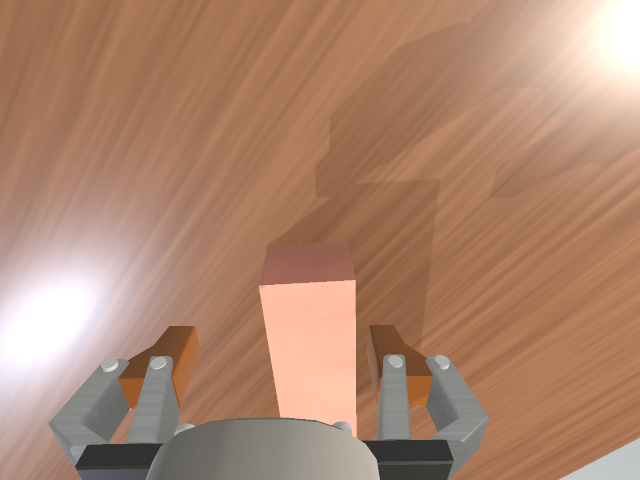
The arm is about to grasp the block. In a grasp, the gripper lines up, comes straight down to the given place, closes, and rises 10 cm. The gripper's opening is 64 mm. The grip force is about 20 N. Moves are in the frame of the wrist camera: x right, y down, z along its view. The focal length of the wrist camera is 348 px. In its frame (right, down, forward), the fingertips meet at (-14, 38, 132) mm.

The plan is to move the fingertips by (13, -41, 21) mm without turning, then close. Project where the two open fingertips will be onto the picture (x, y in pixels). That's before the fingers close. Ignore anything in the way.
(246, 231) and (391, 232)

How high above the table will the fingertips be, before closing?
10 mm

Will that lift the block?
No.

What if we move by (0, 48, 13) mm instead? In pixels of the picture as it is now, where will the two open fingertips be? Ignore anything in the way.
(209, 446) and (363, 443)

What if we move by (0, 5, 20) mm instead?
(214, 339) and (361, 338)
